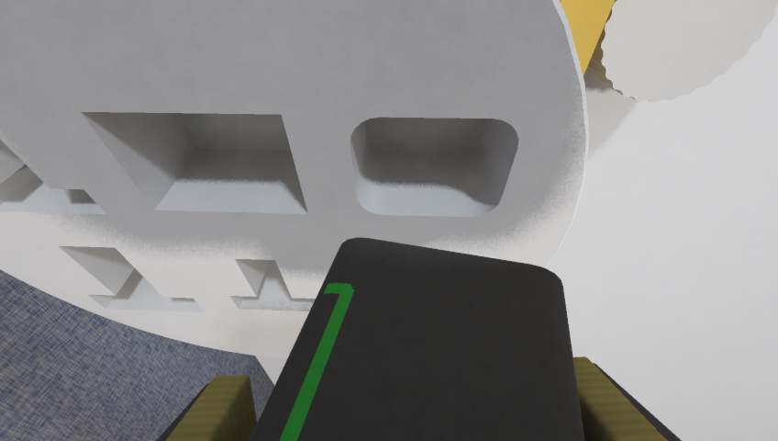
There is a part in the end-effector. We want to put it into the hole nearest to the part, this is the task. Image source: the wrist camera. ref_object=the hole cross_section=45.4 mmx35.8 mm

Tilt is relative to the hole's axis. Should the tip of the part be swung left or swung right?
It should be swung left.
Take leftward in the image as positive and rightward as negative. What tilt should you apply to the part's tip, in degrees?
11°
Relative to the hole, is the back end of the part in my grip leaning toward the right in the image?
No
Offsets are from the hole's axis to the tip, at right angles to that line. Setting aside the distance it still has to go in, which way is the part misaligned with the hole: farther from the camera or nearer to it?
Nearer
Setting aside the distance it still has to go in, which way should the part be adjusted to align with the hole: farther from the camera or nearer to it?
Farther
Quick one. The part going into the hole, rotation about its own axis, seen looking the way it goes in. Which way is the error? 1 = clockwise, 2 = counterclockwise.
2
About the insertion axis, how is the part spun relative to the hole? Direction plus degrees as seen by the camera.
CCW 2°
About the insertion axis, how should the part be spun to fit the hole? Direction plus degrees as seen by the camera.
CW 2°
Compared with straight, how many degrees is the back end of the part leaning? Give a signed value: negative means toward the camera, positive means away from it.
-4°
